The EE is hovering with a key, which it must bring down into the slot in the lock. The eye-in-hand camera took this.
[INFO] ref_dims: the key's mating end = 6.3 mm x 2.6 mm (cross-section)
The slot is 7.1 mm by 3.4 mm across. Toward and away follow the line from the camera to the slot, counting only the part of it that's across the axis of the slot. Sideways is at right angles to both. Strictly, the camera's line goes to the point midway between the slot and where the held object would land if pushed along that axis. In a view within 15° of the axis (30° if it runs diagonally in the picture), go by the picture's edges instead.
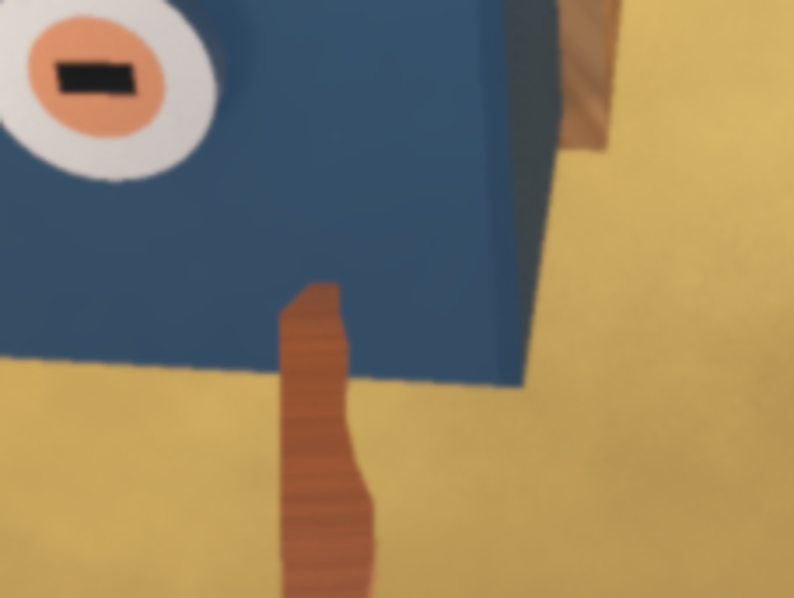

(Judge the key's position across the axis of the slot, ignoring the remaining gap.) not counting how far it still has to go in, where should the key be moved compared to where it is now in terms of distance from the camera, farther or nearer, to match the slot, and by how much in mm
farther, 11 mm
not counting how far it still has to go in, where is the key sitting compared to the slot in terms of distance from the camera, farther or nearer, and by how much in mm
nearer, 11 mm
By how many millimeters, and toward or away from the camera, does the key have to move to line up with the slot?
11 mm away from the camera.
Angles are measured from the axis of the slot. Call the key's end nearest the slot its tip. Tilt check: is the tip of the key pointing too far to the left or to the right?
left
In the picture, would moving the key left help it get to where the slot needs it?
Yes
